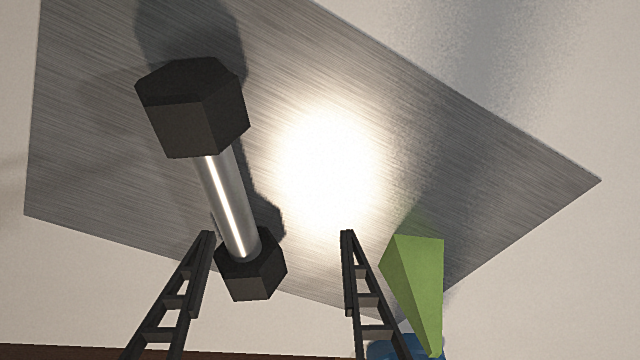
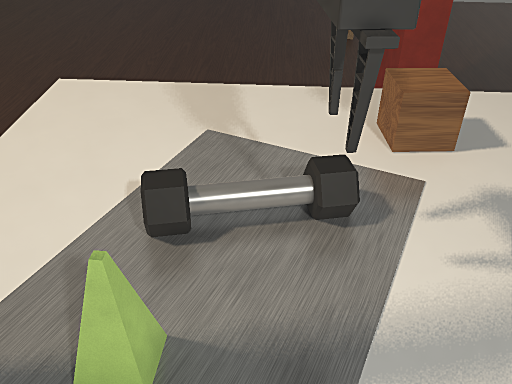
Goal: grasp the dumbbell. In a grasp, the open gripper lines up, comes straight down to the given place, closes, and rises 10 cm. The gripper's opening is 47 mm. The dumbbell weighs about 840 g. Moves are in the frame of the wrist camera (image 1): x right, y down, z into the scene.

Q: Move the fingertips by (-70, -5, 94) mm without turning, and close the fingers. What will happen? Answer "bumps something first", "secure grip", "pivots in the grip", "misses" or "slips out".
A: bumps something first

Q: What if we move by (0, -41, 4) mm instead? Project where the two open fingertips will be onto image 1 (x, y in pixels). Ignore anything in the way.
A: (219, 129) and (339, 129)

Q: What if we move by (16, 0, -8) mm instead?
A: (253, 238) and (384, 237)

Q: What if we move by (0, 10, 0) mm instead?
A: (216, 260) and (339, 259)

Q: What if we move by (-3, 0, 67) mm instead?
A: (244, 217) and (328, 216)

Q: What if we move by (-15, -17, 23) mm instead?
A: (196, 188) and (302, 188)

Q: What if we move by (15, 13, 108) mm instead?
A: (284, 230) and (353, 230)

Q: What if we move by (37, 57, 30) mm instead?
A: (314, 348) and (415, 347)

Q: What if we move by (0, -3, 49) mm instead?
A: (243, 215) and (334, 214)
